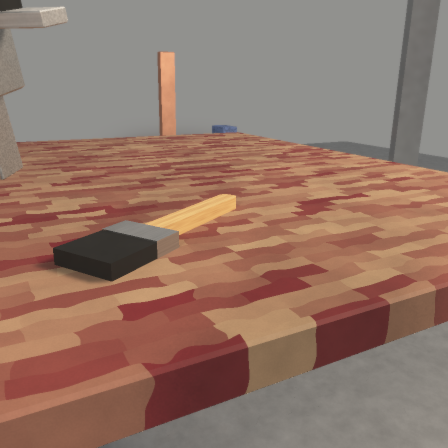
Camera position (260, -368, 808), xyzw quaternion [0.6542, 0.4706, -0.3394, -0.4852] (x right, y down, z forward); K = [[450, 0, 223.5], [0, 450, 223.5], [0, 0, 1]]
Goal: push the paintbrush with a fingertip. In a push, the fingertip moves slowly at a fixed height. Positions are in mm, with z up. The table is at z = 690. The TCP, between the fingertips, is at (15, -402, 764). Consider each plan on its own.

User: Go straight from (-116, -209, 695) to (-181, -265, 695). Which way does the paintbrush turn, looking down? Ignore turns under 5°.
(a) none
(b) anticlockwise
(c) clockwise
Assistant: b

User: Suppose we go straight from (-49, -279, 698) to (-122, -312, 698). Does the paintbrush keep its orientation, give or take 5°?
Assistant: No

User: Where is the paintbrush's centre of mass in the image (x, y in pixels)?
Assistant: (154, 232)

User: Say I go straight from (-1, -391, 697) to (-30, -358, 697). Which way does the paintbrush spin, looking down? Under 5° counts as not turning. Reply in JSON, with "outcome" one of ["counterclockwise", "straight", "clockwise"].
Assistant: {"outcome": "straight"}

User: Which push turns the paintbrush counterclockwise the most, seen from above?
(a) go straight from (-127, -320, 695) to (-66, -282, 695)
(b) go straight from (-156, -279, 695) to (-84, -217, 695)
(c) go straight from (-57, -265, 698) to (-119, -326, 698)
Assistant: (c)

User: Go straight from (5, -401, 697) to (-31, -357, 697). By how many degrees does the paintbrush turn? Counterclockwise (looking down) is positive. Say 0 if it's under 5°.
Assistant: 0

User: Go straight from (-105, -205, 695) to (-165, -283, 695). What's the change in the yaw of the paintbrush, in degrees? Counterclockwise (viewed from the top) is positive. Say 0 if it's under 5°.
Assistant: 34

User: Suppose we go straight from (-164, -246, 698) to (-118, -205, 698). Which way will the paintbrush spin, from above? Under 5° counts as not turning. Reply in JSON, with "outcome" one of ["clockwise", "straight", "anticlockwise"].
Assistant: {"outcome": "clockwise"}

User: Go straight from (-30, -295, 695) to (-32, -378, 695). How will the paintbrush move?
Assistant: It slides, and turns clockwise by about 25° (seen from above).

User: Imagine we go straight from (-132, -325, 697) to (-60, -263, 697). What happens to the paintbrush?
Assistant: It slides, and turns clockwise by about 40° (seen from above).
